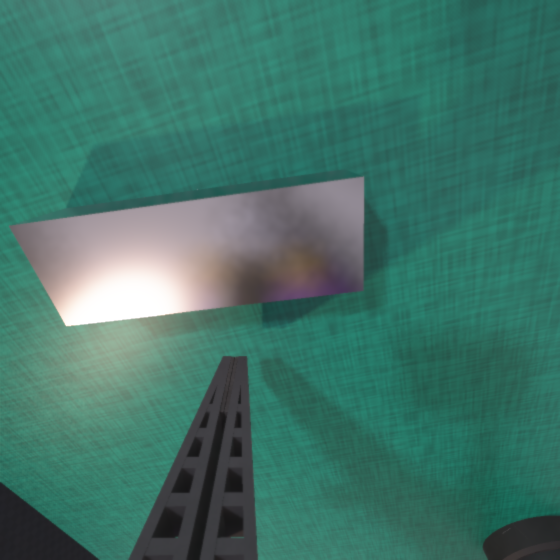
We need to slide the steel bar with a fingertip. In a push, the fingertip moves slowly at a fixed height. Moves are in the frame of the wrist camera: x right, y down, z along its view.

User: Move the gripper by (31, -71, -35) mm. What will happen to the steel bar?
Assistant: It slides, and turns counterclockwise by about 35° (seen from above).

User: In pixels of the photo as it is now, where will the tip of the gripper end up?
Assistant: (306, 206)

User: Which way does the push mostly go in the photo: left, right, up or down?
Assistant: up

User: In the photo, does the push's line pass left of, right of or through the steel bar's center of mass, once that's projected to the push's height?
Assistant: Right of it

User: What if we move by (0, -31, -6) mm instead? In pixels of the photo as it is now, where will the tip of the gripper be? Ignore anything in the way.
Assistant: (234, 306)

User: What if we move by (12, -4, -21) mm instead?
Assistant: (257, 375)
